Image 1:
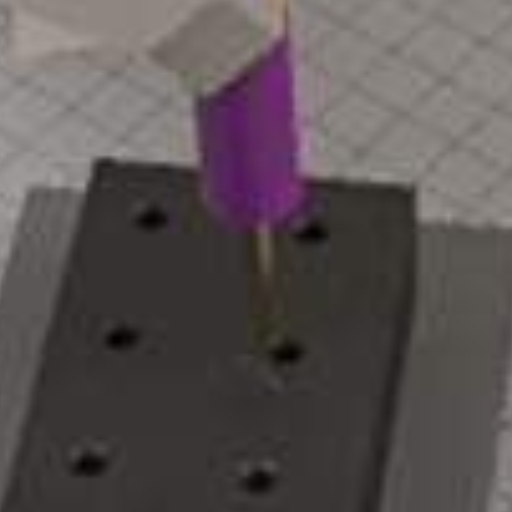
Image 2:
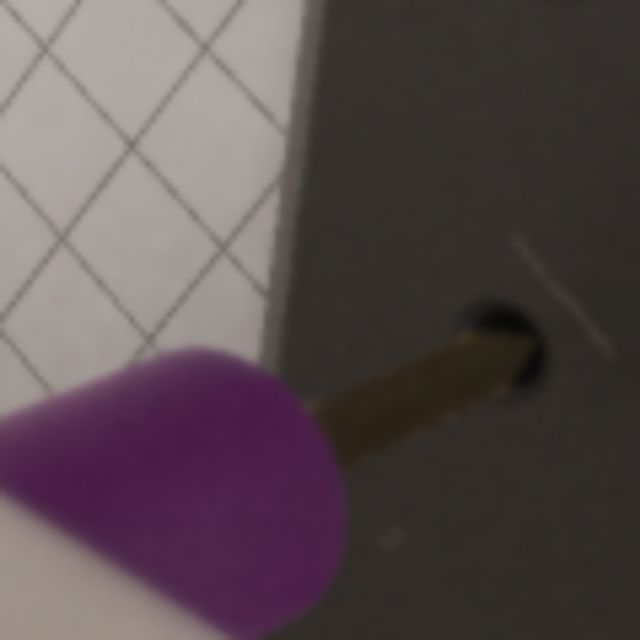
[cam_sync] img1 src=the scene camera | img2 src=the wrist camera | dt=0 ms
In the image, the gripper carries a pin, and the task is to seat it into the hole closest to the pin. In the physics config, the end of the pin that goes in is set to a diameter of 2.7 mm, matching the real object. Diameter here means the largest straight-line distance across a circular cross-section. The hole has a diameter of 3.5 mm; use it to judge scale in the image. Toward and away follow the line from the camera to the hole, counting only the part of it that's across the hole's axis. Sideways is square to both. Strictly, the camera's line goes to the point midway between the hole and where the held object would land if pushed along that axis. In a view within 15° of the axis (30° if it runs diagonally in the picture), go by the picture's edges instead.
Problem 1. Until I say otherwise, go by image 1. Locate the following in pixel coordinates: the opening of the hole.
(285,349)
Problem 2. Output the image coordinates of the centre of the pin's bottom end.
(267,350)
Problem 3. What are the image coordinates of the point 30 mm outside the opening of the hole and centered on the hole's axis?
(276,152)
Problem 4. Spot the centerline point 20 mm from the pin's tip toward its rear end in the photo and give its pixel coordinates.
(254,219)
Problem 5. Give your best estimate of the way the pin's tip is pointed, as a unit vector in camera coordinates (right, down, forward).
[0.02, 0.67, 0.74]
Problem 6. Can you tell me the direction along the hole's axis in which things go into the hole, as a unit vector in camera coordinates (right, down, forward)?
[-0.01, 0.66, 0.75]
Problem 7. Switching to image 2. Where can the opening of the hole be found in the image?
(499,352)
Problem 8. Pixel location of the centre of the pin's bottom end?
(530,342)
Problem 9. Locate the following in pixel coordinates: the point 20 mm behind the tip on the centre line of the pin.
(279,459)
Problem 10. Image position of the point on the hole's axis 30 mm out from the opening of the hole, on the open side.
(78,522)
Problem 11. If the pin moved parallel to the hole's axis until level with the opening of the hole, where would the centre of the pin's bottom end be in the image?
(542,337)
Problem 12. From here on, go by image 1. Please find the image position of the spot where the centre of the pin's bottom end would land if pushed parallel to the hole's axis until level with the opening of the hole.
(267,357)
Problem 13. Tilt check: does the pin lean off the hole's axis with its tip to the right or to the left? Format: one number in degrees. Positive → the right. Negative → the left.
1
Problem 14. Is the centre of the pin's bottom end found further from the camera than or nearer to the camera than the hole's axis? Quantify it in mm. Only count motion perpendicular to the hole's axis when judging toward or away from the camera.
1 mm nearer
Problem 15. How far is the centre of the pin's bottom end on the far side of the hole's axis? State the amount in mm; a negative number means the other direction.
-1
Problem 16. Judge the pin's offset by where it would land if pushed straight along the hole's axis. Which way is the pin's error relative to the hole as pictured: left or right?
Left
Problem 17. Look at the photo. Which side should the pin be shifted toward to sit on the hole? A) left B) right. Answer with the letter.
B
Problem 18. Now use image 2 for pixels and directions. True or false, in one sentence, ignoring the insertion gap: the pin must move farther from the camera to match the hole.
True, it must move farther from the camera.
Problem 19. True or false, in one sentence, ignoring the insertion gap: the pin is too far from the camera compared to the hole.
False, it is not too far from the camera.
